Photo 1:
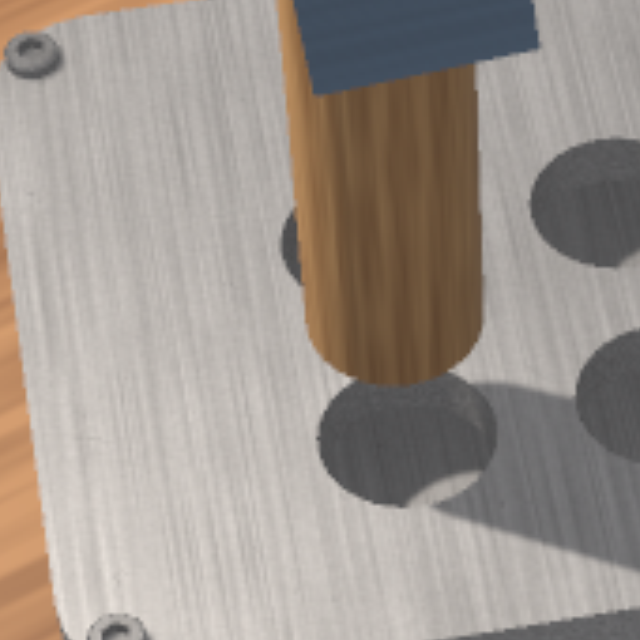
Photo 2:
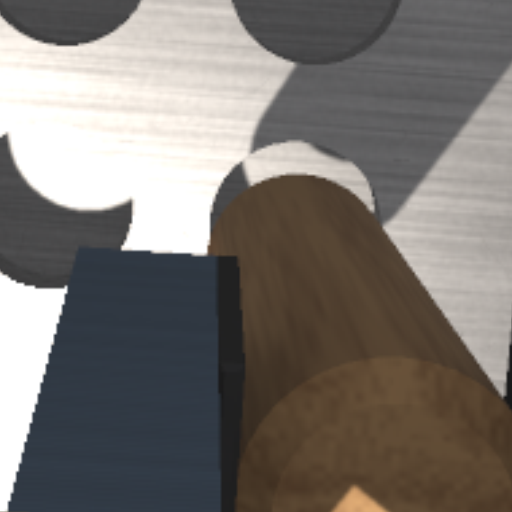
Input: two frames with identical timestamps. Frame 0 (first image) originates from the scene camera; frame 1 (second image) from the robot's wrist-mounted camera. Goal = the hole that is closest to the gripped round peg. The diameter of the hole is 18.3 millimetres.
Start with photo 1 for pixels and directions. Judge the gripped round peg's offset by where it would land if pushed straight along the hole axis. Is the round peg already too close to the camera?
No
